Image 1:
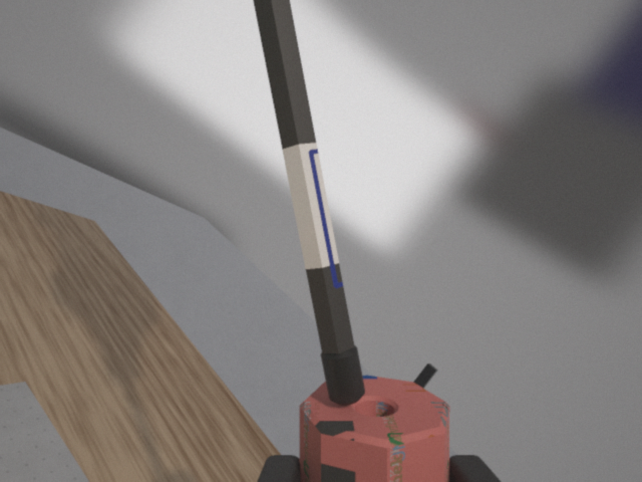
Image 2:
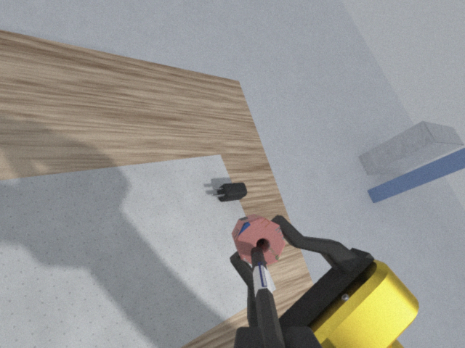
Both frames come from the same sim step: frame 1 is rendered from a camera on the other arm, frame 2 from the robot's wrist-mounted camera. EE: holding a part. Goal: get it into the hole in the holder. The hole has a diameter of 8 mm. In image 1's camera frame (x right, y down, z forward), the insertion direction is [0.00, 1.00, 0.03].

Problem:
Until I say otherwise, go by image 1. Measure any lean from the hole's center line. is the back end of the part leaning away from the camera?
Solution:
no
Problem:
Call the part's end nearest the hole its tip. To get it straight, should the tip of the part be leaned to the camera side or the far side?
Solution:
Lean it 5° to the camera side.
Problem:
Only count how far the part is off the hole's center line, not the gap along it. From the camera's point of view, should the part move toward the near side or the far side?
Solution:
Toward the far side.
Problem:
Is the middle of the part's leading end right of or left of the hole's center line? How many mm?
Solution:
left, 5.4 mm
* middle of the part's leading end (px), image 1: (347, 398)
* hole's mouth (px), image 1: (374, 405)
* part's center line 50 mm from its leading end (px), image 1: (300, 149)
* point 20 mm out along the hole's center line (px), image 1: (375, 307)
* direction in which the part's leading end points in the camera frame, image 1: [0.19, 0.98, 0.09]
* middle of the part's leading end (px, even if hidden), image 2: (256, 252)
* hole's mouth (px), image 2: (262, 245)
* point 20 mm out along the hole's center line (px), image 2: (269, 251)
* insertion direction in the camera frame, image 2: [-0.08, 0.08, 0.99]
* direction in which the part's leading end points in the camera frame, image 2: [0.02, -0.09, 1.00]
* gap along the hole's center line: 1.6 mm
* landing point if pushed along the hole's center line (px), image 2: (256, 251)
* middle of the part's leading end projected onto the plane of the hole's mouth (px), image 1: (347, 406)
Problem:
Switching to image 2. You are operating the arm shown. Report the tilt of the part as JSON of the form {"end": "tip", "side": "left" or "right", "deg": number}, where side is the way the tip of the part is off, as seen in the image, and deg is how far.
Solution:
{"end": "tip", "side": "right", "deg": 6}
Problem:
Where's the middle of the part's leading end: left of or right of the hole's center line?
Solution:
left
